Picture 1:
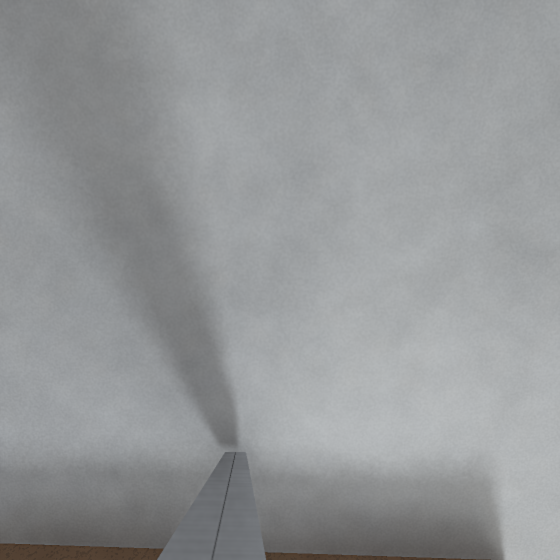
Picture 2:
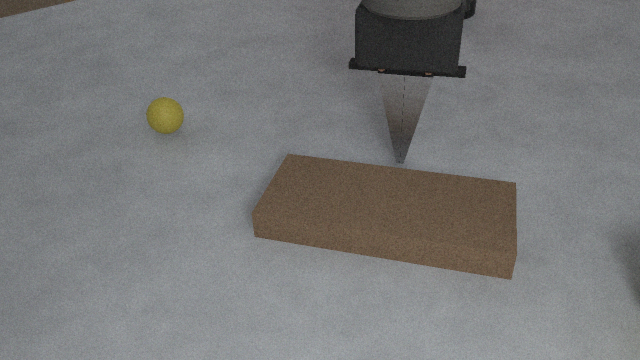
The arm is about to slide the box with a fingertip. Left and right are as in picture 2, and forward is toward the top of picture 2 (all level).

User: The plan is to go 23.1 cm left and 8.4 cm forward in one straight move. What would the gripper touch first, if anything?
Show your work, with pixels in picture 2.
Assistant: Path of the gripper's tip: (400, 161) to (149, 119)
Height above the table: 0.4 cm to 0.4 cm
After 19.8 cm, a finger hits the ball at (179, 111).
Answer: The ball
